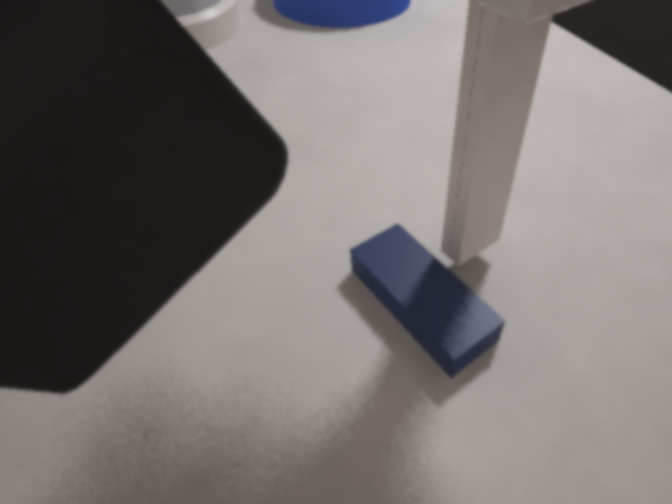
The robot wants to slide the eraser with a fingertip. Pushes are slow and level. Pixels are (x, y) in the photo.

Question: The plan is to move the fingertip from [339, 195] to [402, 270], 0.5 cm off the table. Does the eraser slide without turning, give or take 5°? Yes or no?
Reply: Yes
